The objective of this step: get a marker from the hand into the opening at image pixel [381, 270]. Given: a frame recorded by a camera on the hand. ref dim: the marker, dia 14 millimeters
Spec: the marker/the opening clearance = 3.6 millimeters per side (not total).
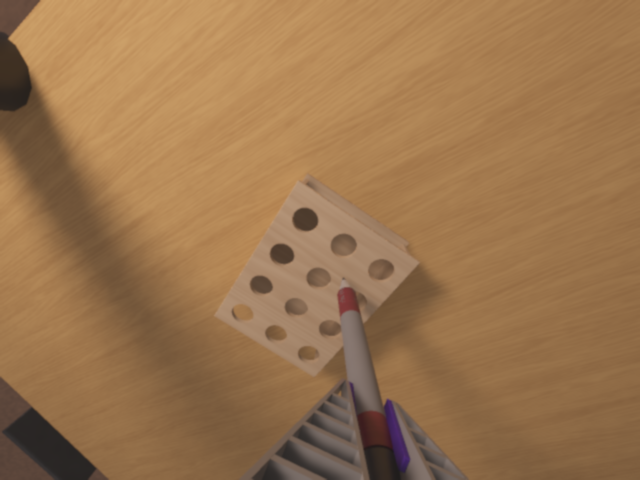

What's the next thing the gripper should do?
Swing the marker's back end 7 degrees left, pivoting on its leading end. Move the marker 31 mm right and 5 mm towards the camera. Then push it straight in.
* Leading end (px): [343, 278]
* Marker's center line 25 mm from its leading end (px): [346, 294]
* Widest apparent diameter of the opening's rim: 27 px
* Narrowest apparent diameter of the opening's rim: 23 px
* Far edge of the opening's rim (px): [381, 282]
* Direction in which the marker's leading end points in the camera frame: [0.01, -0.34, 0.94]
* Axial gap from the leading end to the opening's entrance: 1 mm
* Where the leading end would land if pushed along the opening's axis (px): [343, 277]
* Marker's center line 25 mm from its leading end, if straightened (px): [342, 294]
